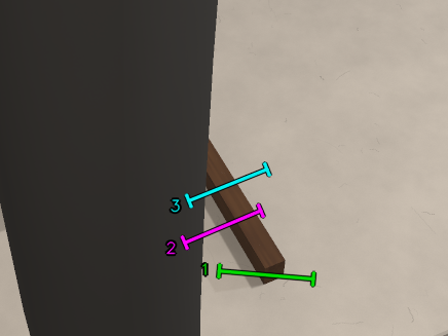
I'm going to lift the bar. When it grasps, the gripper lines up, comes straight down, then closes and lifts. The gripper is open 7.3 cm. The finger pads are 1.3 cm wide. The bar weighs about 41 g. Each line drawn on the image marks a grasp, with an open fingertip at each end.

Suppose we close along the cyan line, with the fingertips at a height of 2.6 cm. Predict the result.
The fingers miss it, and close on air.
